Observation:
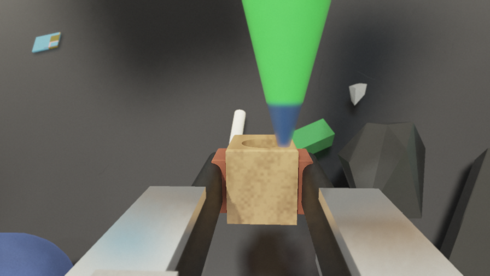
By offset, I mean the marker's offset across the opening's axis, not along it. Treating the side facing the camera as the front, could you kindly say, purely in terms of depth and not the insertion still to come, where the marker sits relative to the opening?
In front of it
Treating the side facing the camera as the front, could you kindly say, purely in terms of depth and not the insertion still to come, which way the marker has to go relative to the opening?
Toward the back
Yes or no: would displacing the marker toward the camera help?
No
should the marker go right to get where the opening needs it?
no
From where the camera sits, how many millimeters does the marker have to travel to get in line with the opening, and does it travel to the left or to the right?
4 mm, to the left
